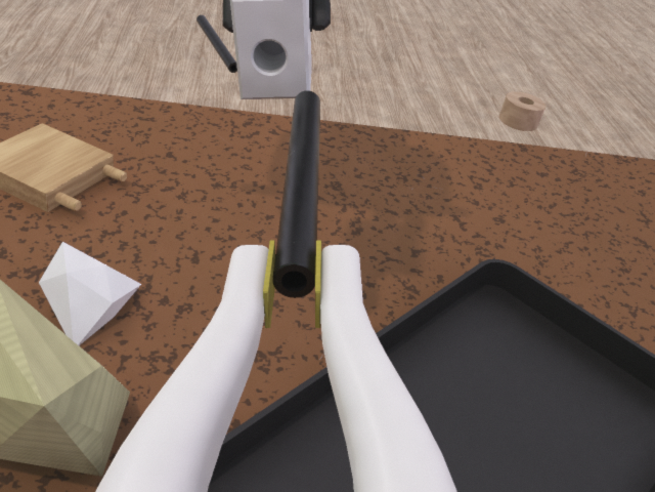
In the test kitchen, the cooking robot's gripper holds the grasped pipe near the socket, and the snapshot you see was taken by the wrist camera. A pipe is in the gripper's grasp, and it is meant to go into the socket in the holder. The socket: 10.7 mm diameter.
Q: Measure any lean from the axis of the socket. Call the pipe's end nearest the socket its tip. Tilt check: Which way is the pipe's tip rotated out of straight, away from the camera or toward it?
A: The tip is rotated 2° away from the camera.

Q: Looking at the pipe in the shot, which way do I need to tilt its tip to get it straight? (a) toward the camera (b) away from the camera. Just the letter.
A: a

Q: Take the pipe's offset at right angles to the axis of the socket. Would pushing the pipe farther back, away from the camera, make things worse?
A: Yes

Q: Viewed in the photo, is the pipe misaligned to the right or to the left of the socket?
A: Right
